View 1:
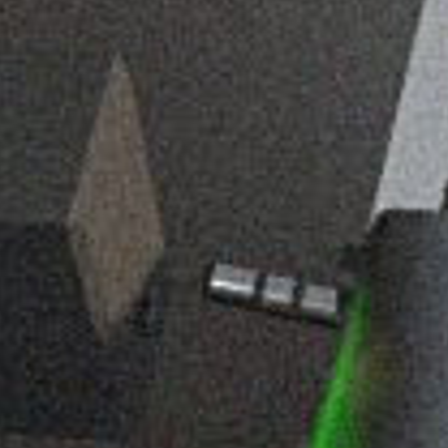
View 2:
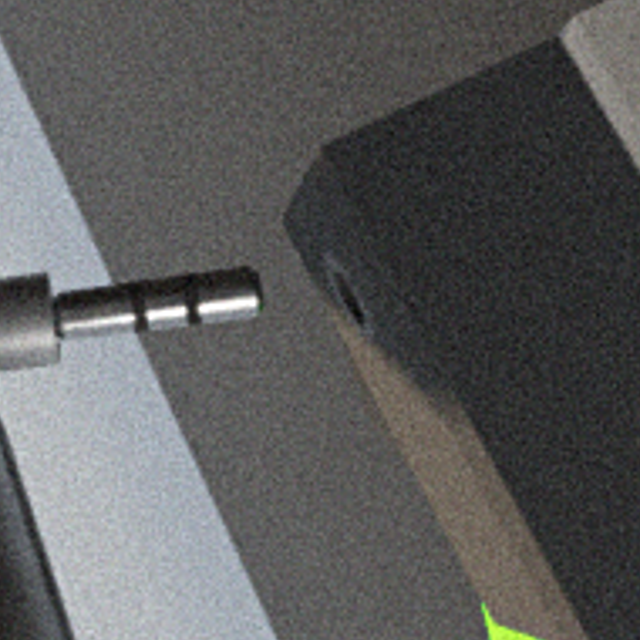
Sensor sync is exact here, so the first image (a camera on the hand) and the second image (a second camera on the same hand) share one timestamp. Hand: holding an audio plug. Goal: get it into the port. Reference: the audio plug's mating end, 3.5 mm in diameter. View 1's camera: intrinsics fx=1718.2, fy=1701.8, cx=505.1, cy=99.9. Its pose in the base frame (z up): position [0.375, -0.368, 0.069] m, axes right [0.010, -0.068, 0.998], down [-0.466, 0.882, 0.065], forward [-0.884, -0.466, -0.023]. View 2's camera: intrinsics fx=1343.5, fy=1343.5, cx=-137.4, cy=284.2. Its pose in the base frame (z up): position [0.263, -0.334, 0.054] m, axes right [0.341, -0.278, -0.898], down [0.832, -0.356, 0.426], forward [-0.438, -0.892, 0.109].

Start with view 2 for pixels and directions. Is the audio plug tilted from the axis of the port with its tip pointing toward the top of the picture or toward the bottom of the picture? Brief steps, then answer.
Tip at (260, 290)
10 mm back along its center line: (112, 310)
If it were straight, that would be at (124, 352)
The difference has a component of 43.8 px toward the top of the picture
At about 14.61 px/mm, that's 43.8 / 14.61 = 3.0 mm
Its back end leans asin(3.0 / 10) = 17° that way, so its tip points toward the bottom of the picture
=> Down

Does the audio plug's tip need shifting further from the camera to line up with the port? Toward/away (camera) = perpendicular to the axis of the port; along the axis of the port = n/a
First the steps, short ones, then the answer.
View 2: tip at (260, 290), port at (349, 297)
View 1: tip at (204, 279), port at (144, 314)
Let g be the gap along the axis, d the offset away from view 2's camera, and s the offset downward in view 2
s ≈ -2.8 mm
In view 2 it looks 4.9 mm out along the axis: 0.98 g + 0.2 d = 4.9
In view 1 it looks -3.4 mm across the axis (down is positive): -0.79 d - 0.61 s = -3.4
Solving: g = 3.7 mm, d = 6.5 mm
=> No

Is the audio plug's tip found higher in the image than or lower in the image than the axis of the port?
Higher

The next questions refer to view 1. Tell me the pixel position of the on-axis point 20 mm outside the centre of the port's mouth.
(378, 330)

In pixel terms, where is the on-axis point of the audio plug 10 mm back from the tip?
(313, 304)

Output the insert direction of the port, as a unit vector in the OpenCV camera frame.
[-1.00, -0.06, 0.02]

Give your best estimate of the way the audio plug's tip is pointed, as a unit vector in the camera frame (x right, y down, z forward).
[-0.94, -0.25, -0.22]

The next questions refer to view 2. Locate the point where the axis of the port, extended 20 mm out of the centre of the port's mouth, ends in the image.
(56, 430)

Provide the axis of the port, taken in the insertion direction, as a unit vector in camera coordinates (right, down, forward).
[0.90, -0.43, -0.11]

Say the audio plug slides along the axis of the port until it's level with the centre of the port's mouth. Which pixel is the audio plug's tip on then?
(311, 267)

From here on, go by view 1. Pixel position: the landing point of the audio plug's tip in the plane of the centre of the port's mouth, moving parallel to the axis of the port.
(163, 277)
